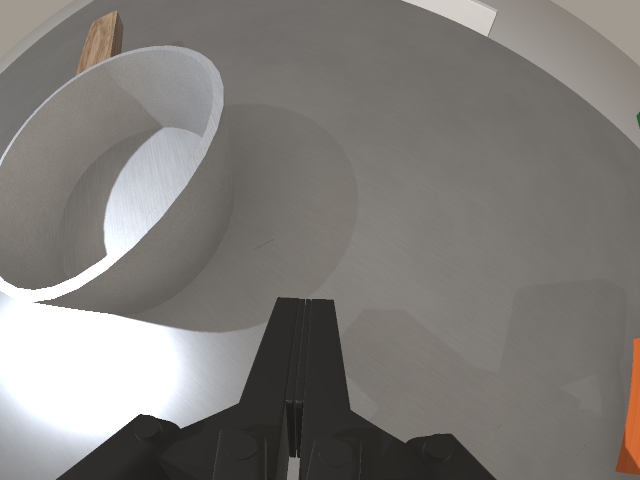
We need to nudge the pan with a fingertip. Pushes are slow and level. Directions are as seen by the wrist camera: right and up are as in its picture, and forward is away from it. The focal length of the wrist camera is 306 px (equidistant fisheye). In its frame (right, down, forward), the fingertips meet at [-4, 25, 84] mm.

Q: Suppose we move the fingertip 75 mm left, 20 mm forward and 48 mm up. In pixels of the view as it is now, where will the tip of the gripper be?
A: [123, 183]

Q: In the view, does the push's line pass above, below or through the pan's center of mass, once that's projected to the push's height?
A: Through it

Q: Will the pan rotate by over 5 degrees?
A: No.

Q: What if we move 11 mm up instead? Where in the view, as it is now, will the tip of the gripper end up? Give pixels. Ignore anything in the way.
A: [304, 291]
